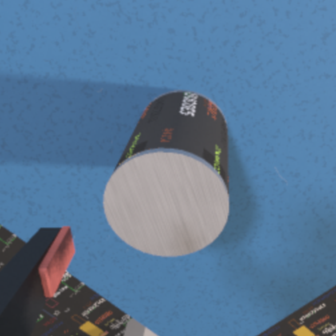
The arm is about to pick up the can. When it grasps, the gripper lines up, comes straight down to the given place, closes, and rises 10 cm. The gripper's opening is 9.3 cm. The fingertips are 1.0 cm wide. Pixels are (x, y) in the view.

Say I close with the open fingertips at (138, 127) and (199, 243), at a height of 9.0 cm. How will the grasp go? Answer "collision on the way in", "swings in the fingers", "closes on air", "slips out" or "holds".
holds
